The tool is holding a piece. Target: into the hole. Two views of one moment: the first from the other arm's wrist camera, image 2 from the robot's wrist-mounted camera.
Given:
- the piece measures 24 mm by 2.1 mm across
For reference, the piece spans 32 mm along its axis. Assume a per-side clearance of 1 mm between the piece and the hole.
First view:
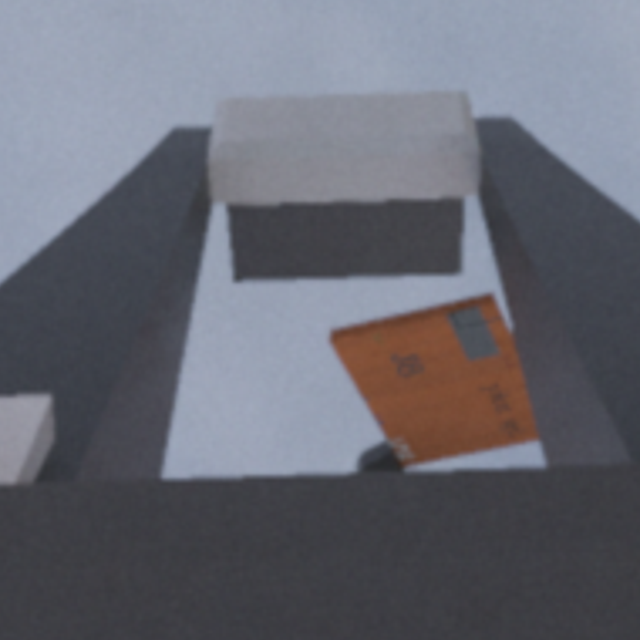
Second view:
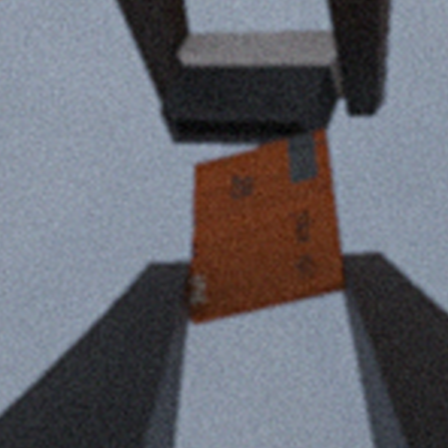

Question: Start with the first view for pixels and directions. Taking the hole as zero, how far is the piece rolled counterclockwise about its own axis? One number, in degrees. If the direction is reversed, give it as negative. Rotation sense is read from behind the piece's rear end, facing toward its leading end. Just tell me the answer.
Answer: +3
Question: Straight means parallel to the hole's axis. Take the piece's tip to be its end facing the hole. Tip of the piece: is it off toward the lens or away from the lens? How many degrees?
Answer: Toward the lens, 5°
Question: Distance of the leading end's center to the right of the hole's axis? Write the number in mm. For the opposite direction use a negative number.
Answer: +8.5
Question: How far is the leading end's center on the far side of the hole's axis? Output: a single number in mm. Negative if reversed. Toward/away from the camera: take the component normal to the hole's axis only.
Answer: -3.0
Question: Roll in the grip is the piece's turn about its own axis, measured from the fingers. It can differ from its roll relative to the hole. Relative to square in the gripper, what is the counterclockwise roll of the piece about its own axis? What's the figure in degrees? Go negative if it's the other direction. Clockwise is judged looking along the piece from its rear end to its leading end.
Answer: +17
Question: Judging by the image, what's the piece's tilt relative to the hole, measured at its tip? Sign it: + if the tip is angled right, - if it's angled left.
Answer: -19°
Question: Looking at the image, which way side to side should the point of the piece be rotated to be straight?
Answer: Right
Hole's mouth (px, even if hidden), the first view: (347, 255)
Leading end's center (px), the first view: (409, 316)
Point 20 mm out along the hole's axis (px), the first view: (350, 359)
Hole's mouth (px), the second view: (237, 130)
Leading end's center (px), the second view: (260, 149)
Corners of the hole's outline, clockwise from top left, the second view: (172, 120), (300, 123), (305, 139), (179, 136)
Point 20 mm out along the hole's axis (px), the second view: (199, 211)
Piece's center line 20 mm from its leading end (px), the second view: (264, 241)
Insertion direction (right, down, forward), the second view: [0.30, -0.62, 0.73]
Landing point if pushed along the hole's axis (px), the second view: (274, 117)
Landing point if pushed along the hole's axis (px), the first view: (409, 272)
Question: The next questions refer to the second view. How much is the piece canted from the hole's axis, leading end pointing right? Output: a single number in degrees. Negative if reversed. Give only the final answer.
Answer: -18
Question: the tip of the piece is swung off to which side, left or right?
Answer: left
